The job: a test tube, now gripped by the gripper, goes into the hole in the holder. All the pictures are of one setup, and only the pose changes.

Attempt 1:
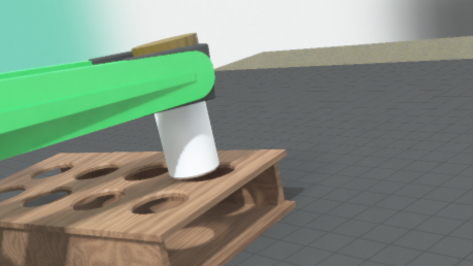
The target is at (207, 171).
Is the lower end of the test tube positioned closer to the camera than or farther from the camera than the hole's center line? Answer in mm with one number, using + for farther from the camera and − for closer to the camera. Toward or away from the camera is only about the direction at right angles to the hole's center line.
-3.1
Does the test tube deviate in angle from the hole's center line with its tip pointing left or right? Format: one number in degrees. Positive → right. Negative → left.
0.9
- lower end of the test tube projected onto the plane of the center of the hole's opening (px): (196, 176)

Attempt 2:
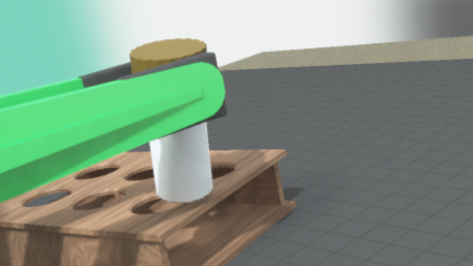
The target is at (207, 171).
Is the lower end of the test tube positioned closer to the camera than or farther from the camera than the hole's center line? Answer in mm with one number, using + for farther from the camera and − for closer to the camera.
-27.4
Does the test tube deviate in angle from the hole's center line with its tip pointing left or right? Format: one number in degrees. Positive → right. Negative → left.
-5.5
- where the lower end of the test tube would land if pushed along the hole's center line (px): (186, 199)

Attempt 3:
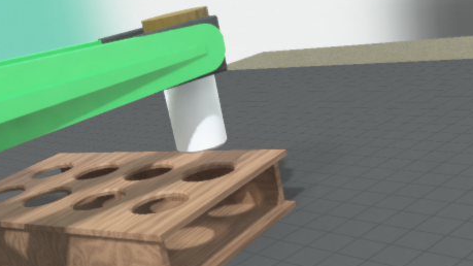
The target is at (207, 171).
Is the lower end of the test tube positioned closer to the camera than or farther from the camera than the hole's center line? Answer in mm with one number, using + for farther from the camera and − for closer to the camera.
0.0
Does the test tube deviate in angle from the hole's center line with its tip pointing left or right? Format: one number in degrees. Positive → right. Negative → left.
0.0
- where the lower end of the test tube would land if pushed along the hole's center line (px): (207, 171)

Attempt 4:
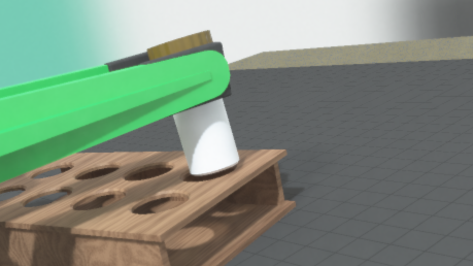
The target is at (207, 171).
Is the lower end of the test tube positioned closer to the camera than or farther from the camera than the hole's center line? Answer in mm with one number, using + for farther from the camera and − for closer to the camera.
-2.8
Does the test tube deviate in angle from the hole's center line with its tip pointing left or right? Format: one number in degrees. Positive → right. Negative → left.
4.3
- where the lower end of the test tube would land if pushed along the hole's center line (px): (216, 171)

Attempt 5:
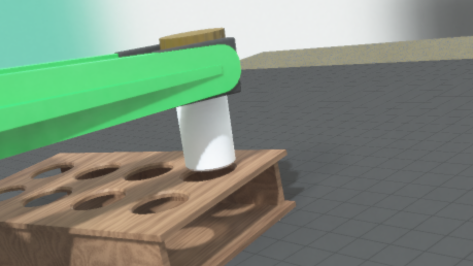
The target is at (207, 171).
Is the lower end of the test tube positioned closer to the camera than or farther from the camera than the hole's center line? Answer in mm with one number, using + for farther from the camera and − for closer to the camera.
0.8
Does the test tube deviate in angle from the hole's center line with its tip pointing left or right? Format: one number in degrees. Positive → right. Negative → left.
-3.5
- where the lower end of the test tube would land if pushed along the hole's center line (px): (212, 170)

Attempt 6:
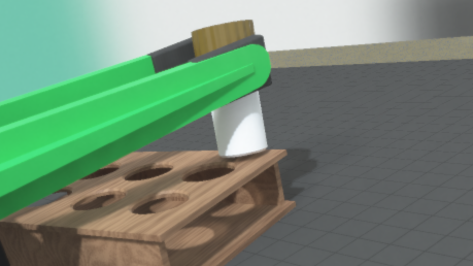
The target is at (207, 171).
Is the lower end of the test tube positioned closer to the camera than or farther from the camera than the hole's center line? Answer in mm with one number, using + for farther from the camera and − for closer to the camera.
9.6
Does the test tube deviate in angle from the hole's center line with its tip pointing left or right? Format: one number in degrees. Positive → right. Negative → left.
-1.5
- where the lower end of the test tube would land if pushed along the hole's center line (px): (244, 156)
